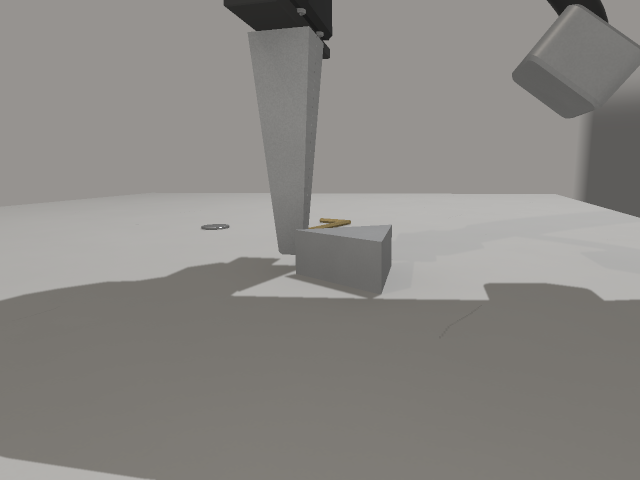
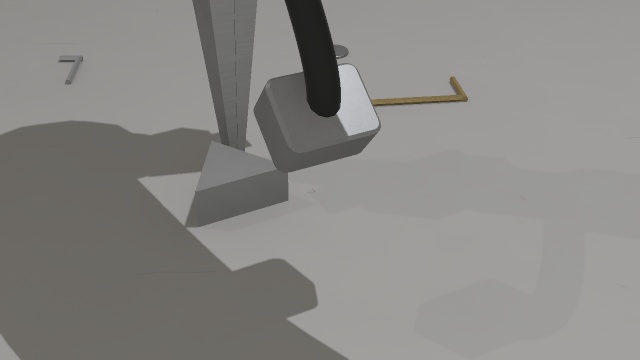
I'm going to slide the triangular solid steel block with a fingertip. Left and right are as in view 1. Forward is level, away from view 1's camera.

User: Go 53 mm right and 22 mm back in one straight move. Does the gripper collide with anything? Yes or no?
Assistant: Yes
